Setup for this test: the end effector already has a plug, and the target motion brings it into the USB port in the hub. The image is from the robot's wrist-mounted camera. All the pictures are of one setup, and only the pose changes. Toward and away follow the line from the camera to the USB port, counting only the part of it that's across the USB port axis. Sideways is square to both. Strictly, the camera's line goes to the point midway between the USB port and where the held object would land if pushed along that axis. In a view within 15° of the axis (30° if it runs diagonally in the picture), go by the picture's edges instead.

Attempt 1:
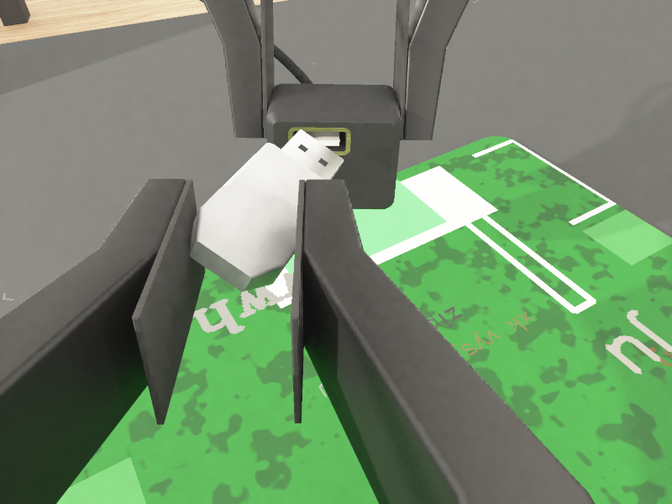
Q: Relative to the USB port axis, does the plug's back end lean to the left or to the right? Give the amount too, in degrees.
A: Left, 21 degrees
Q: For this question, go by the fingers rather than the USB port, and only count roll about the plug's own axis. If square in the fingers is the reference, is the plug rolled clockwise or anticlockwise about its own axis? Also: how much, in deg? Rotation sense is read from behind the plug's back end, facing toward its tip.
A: Clockwise, 28 degrees
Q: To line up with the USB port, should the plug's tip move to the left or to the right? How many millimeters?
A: Right, 0.1 mm
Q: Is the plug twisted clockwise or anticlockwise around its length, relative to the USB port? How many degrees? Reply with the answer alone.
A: Clockwise, 27 degrees
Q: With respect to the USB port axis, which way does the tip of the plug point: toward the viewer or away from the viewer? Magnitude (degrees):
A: Away, 1 degree
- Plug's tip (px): (318, 151)
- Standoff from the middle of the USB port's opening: 8.7 mm

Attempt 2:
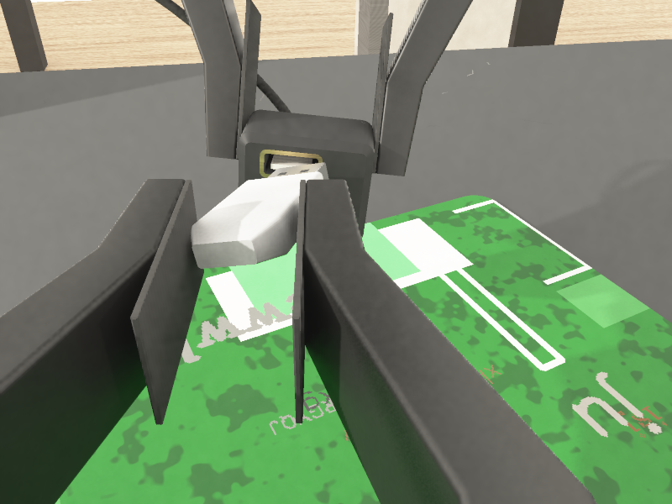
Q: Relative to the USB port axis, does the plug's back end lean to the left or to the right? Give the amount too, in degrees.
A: Left, 13 degrees
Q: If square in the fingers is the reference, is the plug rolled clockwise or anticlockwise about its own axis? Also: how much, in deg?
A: Anticlockwise, 12 degrees
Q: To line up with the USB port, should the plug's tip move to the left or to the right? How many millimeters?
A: Left, 3.2 mm
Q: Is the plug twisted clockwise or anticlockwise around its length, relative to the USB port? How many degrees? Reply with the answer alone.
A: Anticlockwise, 18 degrees
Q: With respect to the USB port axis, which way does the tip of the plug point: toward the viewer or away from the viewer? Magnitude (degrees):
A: Away, 4 degrees
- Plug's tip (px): (303, 174)
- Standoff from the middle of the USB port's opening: 3.5 mm

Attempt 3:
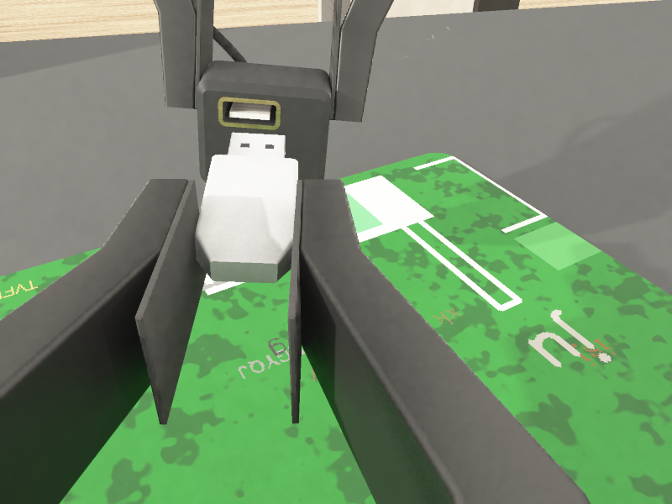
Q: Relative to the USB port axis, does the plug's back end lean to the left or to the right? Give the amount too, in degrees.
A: Right, 3 degrees
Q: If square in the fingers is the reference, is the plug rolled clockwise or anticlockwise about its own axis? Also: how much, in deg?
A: Clockwise, 4 degrees
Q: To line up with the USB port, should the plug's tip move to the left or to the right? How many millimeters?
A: Left, 3.6 mm
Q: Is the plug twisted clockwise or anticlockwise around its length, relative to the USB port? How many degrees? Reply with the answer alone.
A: 0 degrees
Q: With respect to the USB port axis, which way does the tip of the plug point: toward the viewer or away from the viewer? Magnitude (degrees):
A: Toward, 5 degrees
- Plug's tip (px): (258, 142)
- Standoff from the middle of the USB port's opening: 11.8 mm

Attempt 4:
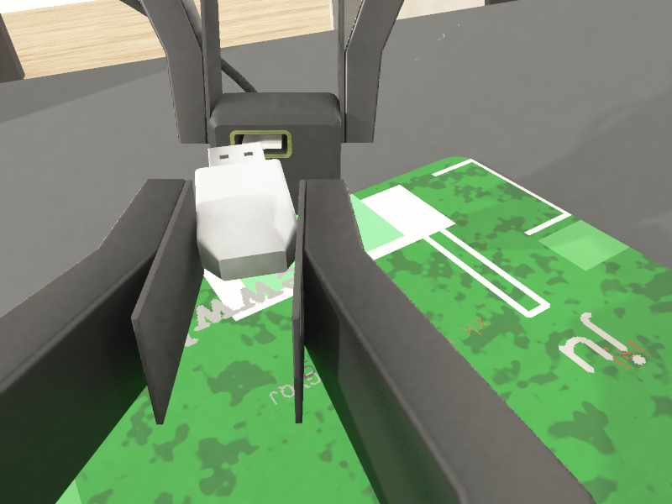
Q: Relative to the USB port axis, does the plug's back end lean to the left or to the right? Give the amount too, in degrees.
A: Right, 10 degrees
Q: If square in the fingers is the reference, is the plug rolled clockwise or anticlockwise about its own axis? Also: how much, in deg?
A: Anticlockwise, 3 degrees
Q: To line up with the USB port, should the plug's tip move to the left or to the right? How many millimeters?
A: Right, 5.2 mm
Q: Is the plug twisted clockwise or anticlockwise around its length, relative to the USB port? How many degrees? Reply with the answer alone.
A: Anticlockwise, 2 degrees
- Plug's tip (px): (235, 153)
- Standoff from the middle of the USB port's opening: 9.5 mm

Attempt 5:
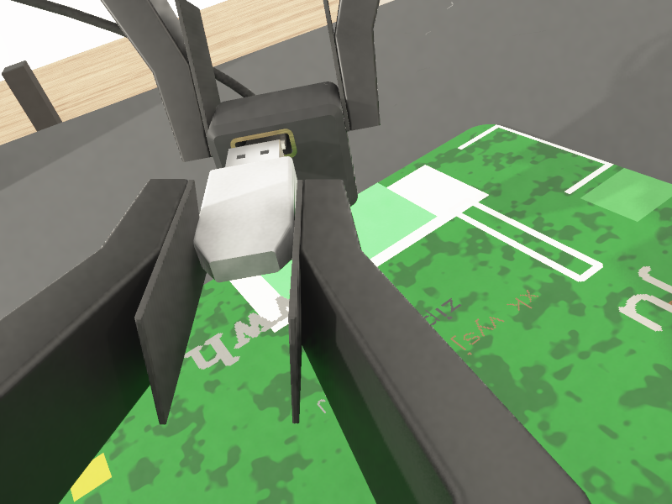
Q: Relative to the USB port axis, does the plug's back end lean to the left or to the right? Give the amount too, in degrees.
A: Right, 2 degrees
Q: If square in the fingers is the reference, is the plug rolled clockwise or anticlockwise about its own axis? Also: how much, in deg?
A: Anticlockwise, 10 degrees
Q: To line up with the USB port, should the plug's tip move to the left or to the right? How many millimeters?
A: Right, 1.5 mm
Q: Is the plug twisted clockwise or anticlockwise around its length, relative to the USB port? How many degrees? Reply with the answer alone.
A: Clockwise, 1 degree
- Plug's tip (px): (256, 152)
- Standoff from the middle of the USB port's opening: 2.9 mm

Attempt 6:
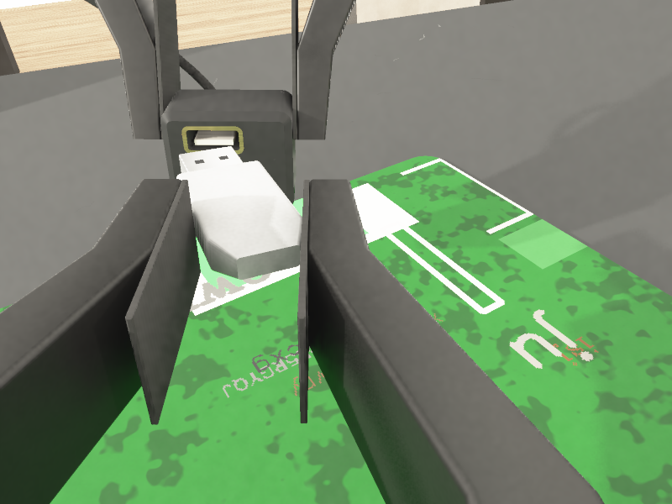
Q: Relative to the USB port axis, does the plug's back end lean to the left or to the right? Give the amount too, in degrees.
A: Right, 20 degrees
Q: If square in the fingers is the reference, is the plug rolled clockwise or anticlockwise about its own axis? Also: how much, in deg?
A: 0 degrees
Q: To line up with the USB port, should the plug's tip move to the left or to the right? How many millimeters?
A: Left, 0.1 mm
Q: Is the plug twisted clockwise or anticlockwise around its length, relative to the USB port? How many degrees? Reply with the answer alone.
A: 0 degrees
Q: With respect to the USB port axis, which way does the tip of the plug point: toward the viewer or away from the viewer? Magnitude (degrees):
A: Away, 10 degrees
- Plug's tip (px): (206, 159)
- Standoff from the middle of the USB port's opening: 14.1 mm

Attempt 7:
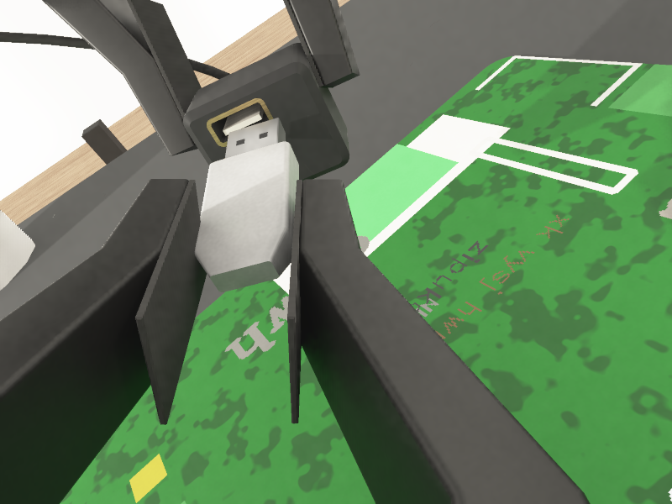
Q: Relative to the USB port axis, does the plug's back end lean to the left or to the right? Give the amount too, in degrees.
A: Right, 4 degrees
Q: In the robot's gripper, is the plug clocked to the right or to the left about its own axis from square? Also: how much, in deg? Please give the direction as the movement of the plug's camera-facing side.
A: Left, 18 degrees
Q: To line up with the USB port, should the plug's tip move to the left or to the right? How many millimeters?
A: Left, 4.2 mm
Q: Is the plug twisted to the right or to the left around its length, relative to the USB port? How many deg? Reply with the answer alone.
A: Right, 7 degrees
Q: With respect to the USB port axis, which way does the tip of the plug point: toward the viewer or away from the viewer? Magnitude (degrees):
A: Toward, 9 degrees
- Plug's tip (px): (257, 132)
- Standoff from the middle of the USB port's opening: 4.6 mm

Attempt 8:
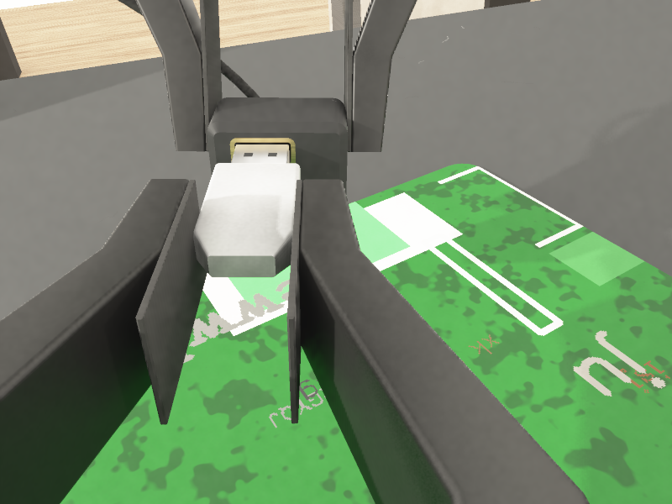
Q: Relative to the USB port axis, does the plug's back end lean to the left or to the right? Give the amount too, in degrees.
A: 0 degrees
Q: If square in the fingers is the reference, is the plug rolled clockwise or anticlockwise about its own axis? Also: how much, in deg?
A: 0 degrees
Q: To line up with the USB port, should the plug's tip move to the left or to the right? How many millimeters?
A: 0.0 mm
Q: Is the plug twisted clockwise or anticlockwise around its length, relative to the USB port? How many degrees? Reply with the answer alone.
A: 0 degrees
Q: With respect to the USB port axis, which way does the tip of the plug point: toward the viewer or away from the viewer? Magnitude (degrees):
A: 0 degrees
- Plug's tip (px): (263, 153)
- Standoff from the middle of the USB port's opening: 0.1 mm
